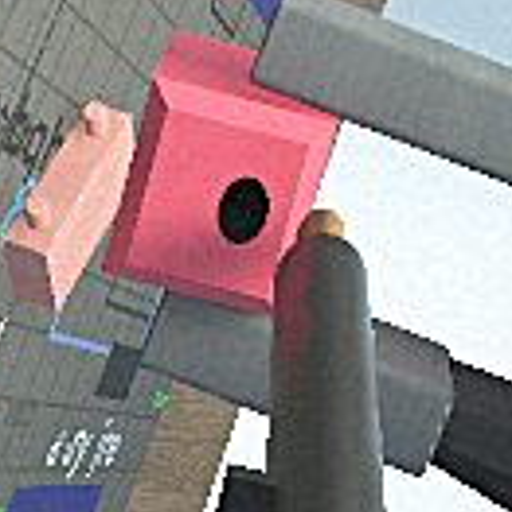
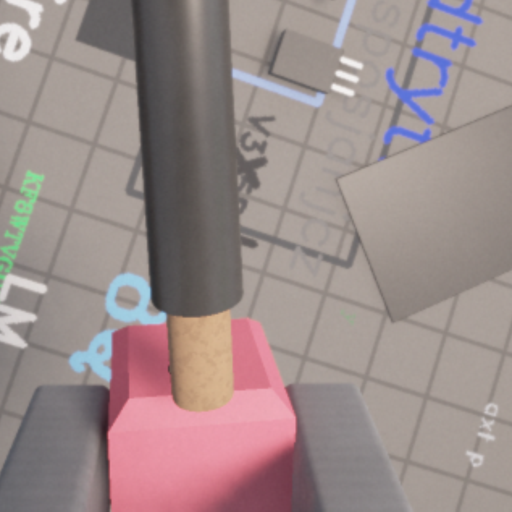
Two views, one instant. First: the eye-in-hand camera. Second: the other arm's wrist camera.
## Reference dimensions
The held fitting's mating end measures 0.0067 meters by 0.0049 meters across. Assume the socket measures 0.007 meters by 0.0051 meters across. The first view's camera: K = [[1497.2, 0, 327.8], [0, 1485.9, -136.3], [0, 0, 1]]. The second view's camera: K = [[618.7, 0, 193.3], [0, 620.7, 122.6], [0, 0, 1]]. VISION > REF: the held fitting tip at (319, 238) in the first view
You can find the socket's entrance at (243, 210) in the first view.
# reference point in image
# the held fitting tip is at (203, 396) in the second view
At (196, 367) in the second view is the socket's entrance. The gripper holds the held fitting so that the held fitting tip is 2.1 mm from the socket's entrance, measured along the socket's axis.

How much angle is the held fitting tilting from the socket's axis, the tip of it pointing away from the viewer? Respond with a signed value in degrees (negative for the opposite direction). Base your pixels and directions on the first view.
-3.0

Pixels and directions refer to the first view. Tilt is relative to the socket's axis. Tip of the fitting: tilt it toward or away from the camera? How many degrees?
Away, 3.0°

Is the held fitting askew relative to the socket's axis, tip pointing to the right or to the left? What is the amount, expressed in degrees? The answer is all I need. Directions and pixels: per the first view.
0.9° right

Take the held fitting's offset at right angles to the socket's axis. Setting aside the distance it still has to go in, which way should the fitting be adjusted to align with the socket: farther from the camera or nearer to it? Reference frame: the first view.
Nearer

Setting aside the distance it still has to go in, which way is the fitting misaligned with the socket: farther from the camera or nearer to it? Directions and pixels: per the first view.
Farther

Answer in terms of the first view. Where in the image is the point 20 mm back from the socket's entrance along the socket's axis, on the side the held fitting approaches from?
(236, 272)

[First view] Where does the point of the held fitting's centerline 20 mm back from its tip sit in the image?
(321, 316)

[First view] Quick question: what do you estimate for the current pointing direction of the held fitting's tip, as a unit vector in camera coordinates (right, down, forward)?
[-0.01, -0.09, 1.00]

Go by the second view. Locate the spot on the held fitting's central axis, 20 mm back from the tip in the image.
(193, 224)

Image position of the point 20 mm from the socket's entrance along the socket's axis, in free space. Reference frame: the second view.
(196, 212)

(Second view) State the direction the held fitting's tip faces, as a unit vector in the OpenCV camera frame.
[0.05, 0.97, 0.25]

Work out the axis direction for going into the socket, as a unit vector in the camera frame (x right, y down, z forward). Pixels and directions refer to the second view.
[0.00, 0.97, 0.25]

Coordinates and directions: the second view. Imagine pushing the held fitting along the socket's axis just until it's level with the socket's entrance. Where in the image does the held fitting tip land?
(202, 413)

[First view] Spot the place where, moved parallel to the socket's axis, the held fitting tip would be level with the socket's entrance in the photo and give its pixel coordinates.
(319, 232)

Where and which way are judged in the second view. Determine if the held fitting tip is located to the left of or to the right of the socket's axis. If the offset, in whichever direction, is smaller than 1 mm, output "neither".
neither

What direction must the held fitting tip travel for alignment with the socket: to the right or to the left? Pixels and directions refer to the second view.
left
